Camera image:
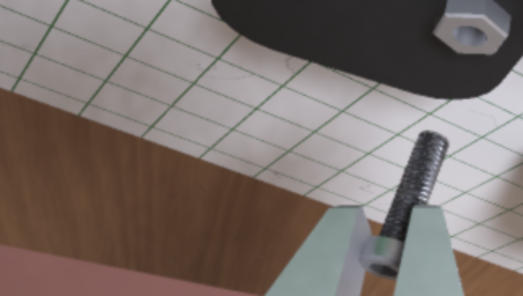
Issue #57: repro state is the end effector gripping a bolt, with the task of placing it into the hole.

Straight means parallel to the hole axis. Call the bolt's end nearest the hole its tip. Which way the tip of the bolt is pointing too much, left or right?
It points too much to the right.
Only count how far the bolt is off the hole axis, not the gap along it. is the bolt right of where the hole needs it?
no
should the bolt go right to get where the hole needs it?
yes
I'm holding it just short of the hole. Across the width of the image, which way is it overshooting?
To the left.
